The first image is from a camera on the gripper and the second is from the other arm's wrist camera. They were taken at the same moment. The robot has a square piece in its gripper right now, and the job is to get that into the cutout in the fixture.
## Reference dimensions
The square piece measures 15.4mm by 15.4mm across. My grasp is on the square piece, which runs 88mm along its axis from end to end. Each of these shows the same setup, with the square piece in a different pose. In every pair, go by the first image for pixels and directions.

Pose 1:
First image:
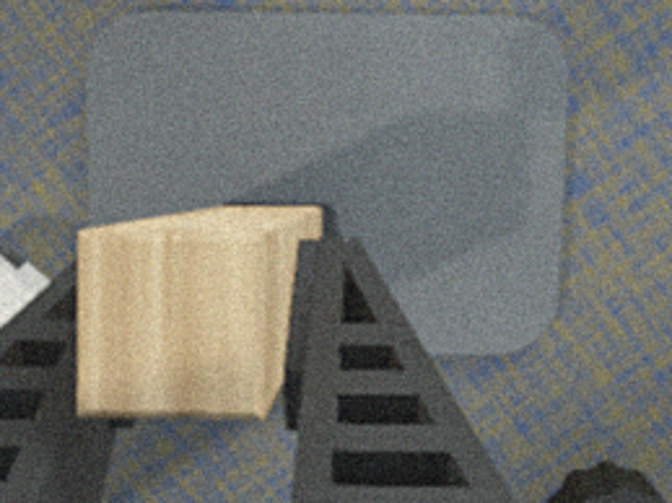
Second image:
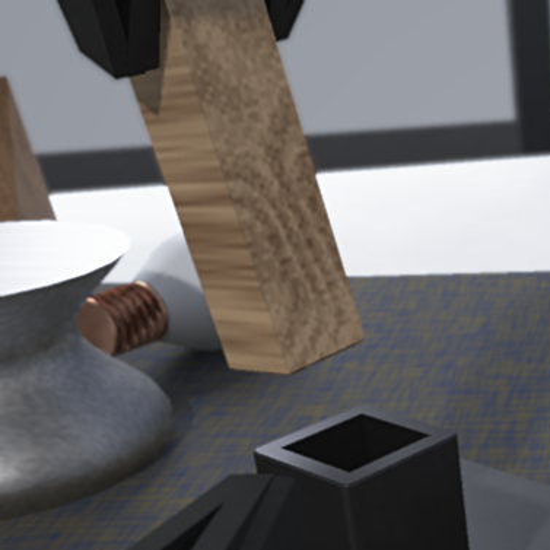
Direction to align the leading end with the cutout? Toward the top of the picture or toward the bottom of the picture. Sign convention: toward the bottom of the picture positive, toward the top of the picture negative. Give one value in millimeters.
11

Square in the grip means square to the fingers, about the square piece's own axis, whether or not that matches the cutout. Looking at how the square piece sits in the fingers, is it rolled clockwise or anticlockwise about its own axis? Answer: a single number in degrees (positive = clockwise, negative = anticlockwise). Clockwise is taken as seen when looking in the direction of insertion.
0.0

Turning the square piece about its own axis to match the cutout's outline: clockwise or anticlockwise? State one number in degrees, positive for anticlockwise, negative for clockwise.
0.0
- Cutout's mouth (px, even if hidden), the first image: (274, 303)
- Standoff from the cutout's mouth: 12 mm

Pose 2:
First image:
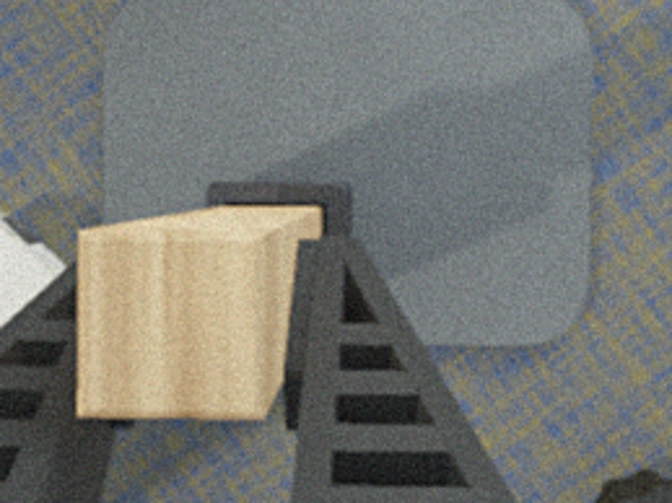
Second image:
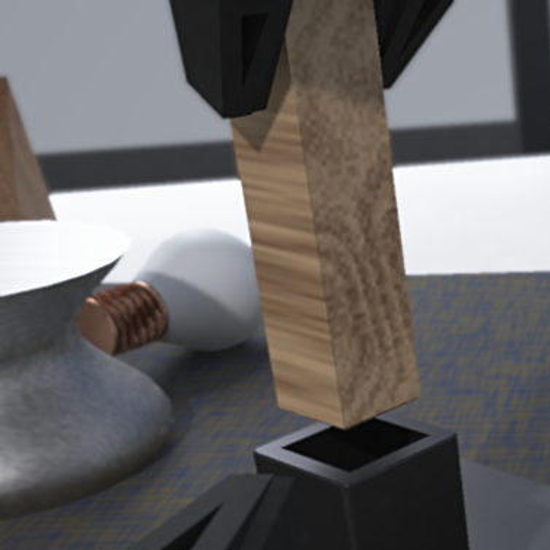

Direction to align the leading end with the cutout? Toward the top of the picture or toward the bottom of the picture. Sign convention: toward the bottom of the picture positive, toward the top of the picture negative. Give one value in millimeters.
0

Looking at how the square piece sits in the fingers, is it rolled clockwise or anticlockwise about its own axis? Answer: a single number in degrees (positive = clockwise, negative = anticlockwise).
0.0

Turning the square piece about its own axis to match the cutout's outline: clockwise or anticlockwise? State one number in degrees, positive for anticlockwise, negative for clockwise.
0.0
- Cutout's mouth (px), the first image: (275, 252)
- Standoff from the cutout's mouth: 6 mm

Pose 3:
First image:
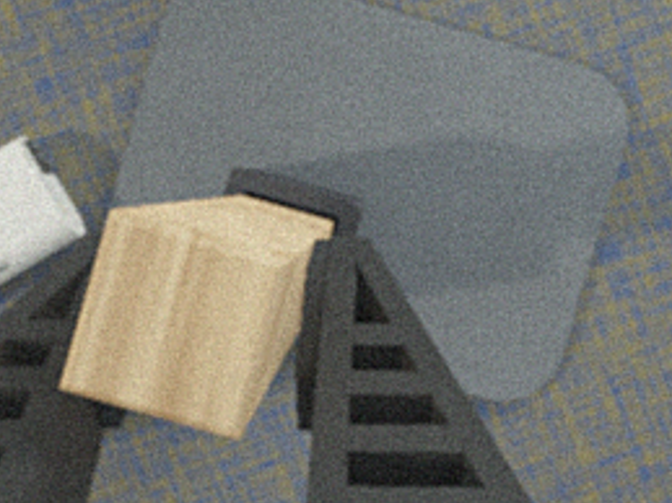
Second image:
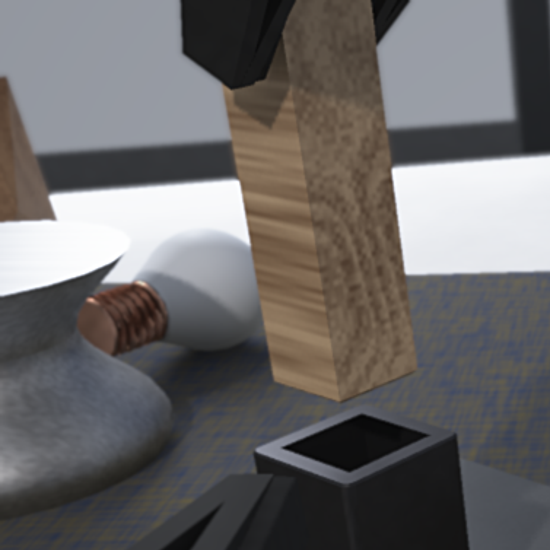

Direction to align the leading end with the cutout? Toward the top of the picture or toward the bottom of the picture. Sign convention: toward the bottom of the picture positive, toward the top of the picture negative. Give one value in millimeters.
0

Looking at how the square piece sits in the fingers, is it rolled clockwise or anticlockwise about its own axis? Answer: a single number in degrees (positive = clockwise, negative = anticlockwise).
15.5

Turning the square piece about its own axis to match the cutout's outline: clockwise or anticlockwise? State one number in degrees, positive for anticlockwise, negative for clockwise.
0.0
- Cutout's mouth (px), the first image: (279, 250)
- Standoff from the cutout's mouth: 11 mm

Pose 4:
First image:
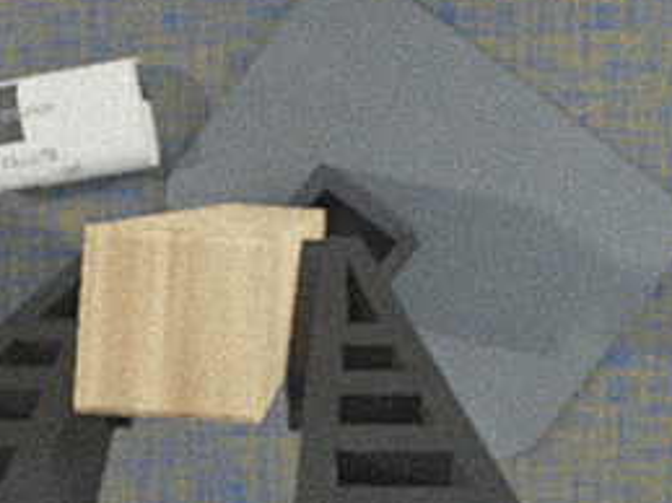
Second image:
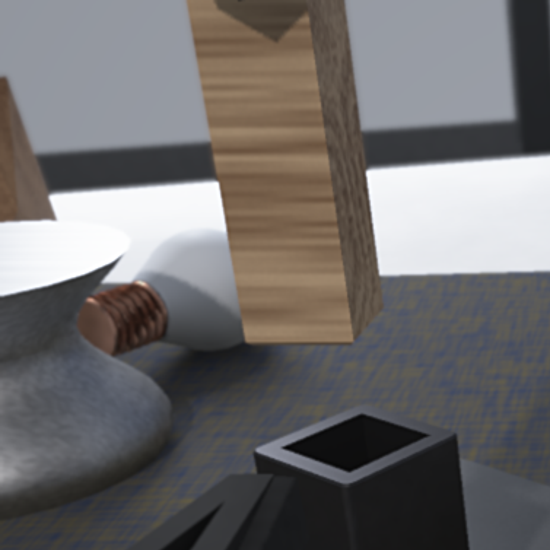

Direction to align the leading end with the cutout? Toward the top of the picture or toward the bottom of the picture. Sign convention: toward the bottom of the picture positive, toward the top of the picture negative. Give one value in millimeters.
1

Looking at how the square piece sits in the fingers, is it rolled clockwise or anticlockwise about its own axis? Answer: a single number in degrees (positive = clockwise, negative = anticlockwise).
3.1

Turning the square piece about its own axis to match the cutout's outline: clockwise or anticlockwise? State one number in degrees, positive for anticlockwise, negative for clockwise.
-33.1
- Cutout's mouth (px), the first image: (333, 251)
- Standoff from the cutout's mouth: 22 mm

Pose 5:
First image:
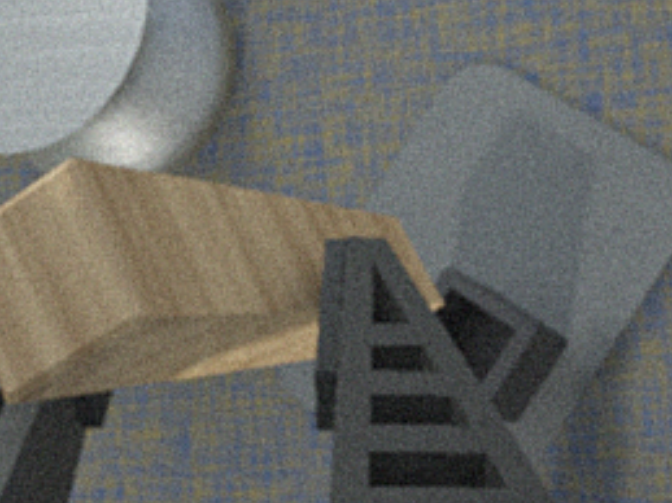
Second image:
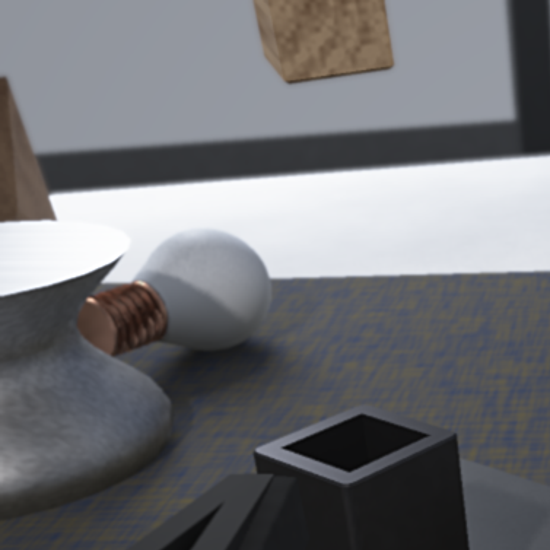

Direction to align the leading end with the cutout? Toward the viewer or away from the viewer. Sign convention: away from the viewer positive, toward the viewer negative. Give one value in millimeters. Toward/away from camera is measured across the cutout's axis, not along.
1

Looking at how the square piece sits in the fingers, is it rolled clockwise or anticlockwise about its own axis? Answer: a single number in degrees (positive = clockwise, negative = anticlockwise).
-30.0

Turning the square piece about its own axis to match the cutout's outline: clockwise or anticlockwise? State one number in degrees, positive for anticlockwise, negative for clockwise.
28.1
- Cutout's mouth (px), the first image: (460, 342)
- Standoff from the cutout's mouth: 57 mm
